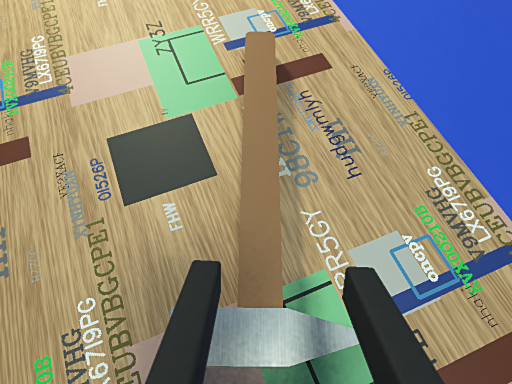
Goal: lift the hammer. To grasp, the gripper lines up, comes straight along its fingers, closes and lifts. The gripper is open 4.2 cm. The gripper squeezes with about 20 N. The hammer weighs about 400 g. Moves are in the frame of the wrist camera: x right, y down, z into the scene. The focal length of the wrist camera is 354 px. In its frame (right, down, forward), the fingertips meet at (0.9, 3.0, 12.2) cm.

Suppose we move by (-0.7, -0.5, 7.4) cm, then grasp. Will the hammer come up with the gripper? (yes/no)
yes

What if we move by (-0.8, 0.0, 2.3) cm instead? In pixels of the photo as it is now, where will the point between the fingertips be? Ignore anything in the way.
(258, 265)

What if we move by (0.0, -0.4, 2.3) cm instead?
(278, 256)

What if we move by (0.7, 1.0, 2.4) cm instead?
(293, 290)
